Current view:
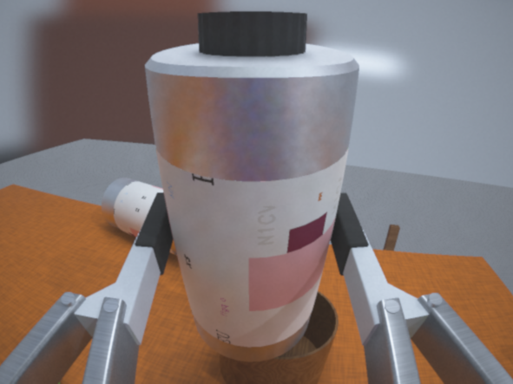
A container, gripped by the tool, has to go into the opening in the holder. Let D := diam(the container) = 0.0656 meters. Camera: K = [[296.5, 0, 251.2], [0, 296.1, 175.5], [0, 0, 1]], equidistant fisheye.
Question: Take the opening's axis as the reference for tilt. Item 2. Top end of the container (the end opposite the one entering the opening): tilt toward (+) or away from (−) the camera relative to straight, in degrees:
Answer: 14.7°
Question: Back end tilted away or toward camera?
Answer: toward
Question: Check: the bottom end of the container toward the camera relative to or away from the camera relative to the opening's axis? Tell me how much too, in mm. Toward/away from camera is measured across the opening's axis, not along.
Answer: toward, 10 mm
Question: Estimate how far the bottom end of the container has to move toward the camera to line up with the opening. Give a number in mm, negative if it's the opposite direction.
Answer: -10
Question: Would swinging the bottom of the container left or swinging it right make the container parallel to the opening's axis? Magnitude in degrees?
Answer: left, 1.5°
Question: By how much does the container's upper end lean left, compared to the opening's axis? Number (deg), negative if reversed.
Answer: 1.5
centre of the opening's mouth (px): (279, 313)
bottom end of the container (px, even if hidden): (251, 311)
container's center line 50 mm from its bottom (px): (251, 253)
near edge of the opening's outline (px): (276, 356)
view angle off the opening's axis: 47.0°
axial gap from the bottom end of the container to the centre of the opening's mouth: 8 mm
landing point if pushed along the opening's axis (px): (250, 321)
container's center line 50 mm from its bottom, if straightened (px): (257, 237)
